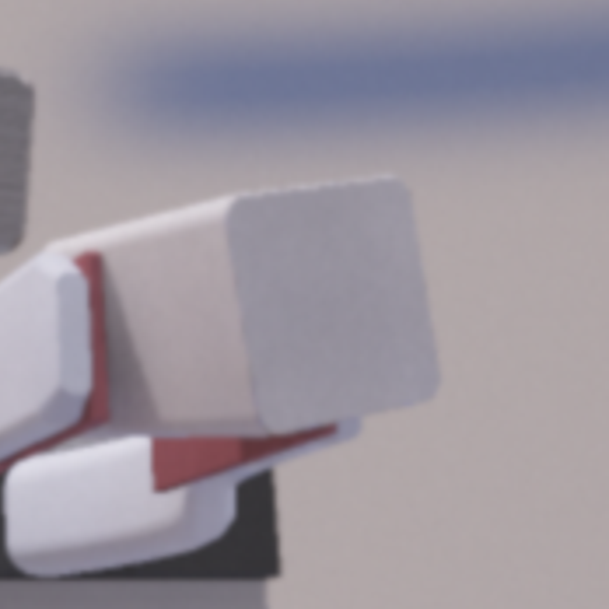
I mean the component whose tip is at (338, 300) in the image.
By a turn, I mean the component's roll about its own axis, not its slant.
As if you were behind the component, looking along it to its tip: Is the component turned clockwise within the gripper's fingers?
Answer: Yes
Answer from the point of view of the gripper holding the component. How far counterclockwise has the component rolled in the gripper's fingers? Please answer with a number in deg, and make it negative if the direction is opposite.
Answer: -13
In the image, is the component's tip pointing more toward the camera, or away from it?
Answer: Toward
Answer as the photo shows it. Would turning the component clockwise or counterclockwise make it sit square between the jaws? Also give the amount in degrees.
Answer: Clockwise, 13 degrees
